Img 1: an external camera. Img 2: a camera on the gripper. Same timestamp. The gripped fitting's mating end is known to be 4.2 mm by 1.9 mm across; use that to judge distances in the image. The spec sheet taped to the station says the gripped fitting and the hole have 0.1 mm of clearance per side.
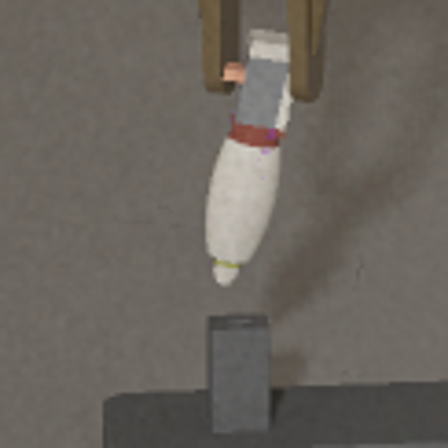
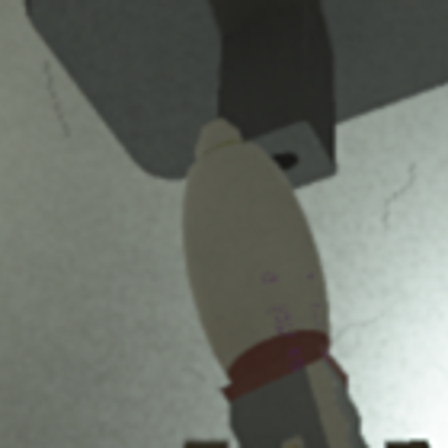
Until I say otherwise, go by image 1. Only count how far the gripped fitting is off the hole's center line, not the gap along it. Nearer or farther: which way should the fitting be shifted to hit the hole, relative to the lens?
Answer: Nearer
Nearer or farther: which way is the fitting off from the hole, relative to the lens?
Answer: Farther
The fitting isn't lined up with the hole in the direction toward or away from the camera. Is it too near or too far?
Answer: Too far
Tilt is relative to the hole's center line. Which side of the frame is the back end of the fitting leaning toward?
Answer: Right
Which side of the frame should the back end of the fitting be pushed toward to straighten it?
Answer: Left
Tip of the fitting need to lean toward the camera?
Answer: Yes
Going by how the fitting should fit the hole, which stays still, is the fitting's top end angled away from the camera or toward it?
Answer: The top end is angled 7.6 degrees toward the camera.
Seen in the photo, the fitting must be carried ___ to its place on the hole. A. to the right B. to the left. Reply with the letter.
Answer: A
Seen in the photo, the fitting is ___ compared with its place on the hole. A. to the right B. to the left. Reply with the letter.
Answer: B
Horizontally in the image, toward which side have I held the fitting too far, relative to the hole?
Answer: The left.
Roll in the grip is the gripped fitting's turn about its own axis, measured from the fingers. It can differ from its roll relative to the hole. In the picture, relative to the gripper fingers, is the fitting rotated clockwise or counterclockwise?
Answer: It's rotated counterclockwise.
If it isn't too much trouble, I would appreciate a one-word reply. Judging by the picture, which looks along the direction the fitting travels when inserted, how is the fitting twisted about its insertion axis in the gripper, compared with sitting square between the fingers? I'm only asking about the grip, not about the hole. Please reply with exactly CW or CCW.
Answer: CCW
